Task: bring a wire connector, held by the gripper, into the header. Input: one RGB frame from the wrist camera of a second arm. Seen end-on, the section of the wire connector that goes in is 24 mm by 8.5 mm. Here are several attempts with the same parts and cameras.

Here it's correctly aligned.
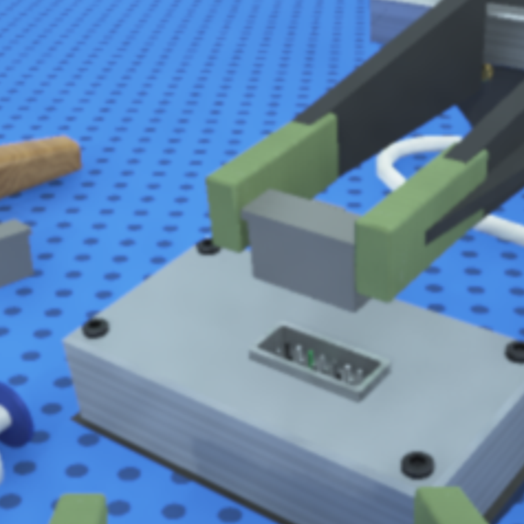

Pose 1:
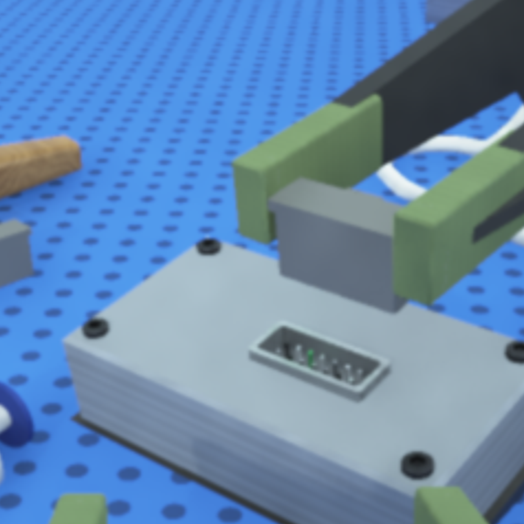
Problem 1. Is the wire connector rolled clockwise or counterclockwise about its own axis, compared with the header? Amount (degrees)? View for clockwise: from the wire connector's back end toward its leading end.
0.1 degrees clockwise

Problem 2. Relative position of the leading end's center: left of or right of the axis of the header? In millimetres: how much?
6 mm right

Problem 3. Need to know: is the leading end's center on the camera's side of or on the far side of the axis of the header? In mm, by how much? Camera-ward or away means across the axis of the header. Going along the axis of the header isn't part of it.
15 mm to the camera's side
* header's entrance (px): [317, 354]
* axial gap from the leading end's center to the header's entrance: 26 mm

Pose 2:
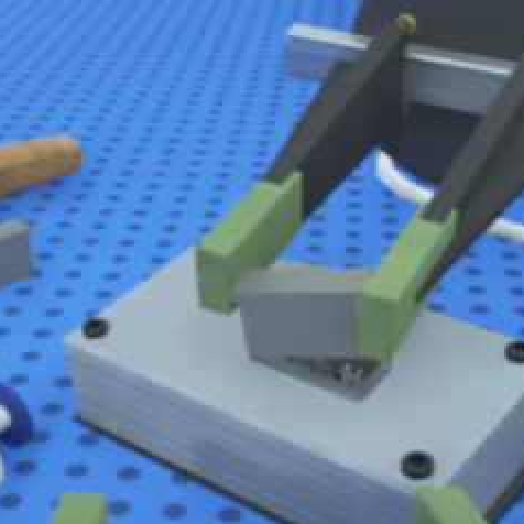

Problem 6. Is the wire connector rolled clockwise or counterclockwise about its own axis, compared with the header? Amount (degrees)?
22.1 degrees counterclockwise

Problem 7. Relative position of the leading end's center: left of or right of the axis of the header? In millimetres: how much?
1 mm left

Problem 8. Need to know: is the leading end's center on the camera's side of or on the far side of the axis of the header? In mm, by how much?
2 mm to the camera's side
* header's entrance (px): [317, 354]
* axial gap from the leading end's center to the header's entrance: 3 mm

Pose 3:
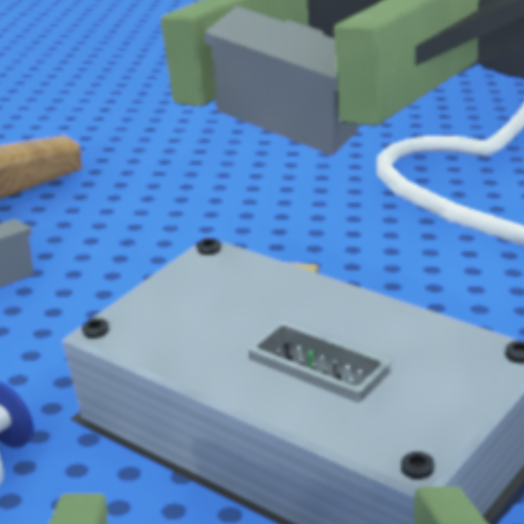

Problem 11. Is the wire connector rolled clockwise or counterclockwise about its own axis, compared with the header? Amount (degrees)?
2.4 degrees counterclockwise

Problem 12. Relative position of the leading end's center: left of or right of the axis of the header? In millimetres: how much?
3 mm left

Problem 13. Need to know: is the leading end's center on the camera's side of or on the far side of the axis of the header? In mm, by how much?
1 mm to the far side
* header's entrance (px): [317, 354]
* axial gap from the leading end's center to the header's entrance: 49 mm

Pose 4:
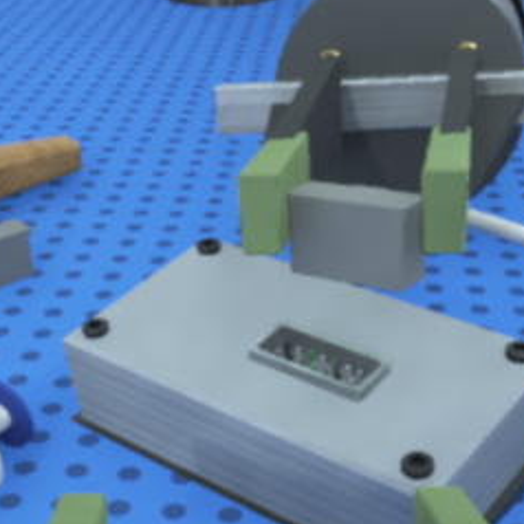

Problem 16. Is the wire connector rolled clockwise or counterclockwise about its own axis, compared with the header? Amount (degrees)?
0.4 degrees clockwise

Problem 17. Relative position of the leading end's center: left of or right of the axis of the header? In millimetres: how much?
8 mm right

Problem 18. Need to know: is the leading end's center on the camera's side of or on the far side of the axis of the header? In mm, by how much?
6 mm to the camera's side
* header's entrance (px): [317, 354]
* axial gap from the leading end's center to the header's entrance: 22 mm

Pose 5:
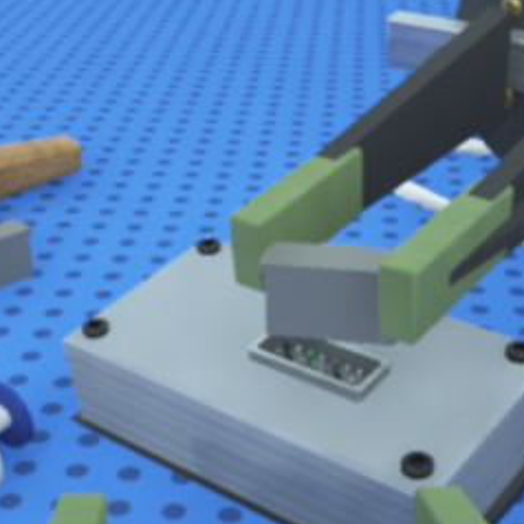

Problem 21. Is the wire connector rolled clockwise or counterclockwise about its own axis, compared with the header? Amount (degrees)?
25.4 degrees counterclockwise

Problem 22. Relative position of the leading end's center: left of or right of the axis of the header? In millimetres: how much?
3 mm right

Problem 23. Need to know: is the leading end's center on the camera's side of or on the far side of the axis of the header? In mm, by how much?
9 mm to the camera's side
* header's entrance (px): [317, 354]
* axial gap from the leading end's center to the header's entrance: 13 mm

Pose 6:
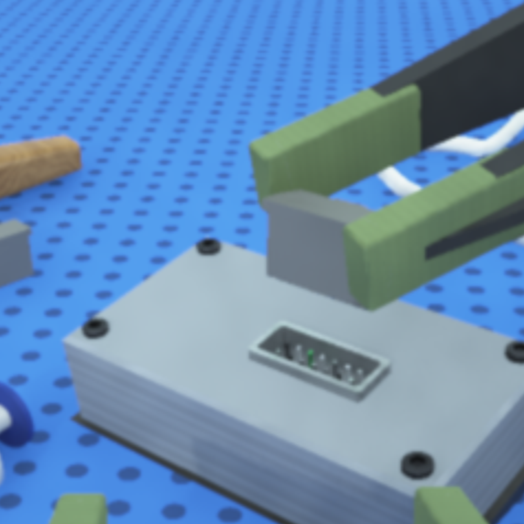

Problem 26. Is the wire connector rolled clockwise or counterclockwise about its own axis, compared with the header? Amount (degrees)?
3.8 degrees clockwise

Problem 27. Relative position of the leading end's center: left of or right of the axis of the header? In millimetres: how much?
2 mm right

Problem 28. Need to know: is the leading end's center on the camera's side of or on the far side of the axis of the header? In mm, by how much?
4 mm to the camera's side
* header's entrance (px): [317, 354]
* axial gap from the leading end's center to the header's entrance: 19 mm
